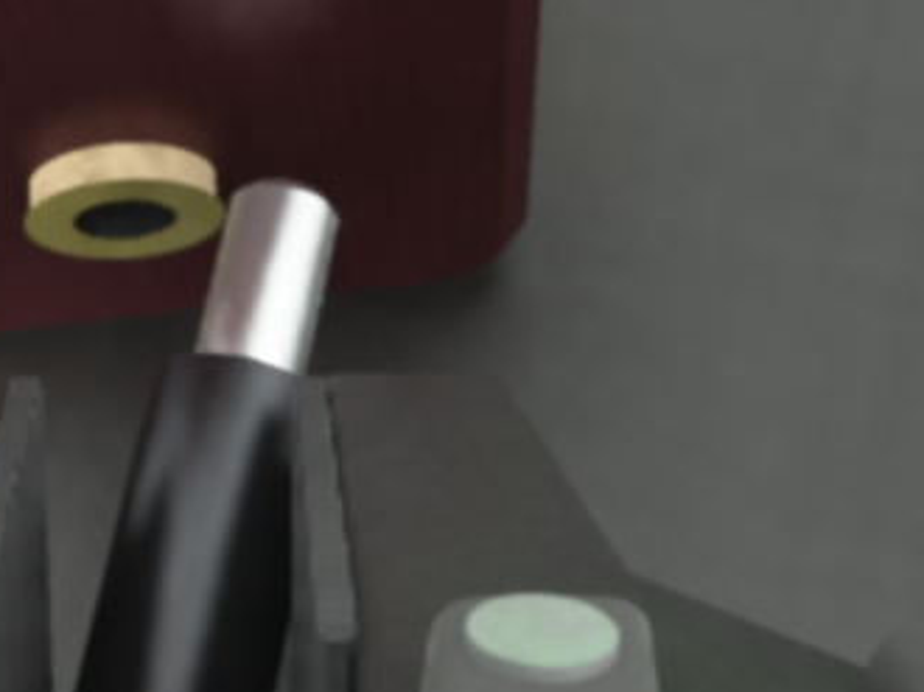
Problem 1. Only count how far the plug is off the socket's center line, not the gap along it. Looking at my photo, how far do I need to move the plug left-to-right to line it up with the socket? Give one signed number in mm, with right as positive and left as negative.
-8.7 mm

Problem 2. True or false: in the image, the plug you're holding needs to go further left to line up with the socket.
True

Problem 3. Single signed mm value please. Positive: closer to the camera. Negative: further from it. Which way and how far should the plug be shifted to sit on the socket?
-7.5

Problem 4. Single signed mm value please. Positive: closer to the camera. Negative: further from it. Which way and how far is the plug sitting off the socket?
7.5

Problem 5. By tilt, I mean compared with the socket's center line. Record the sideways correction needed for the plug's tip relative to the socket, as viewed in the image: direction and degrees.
Left, 16.5°

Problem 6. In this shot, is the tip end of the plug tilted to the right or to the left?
It's tilted to the right.

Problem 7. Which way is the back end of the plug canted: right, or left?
It's canted left.

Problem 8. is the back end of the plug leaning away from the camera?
no

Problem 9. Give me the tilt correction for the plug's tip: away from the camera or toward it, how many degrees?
Toward the camera, 4.6°

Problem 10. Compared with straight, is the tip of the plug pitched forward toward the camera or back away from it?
The tip is pitched back away from the camera.
